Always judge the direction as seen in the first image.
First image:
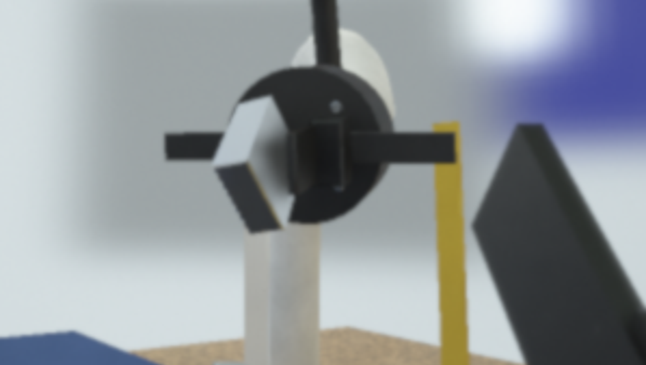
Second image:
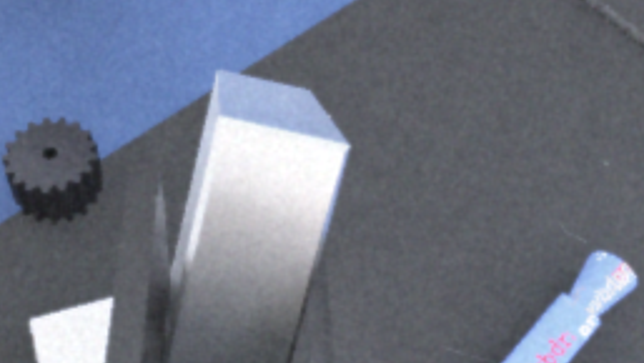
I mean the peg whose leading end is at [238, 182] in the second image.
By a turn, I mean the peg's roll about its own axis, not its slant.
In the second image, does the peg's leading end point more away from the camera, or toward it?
Away
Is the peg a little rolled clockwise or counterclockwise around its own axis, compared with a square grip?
Counterclockwise
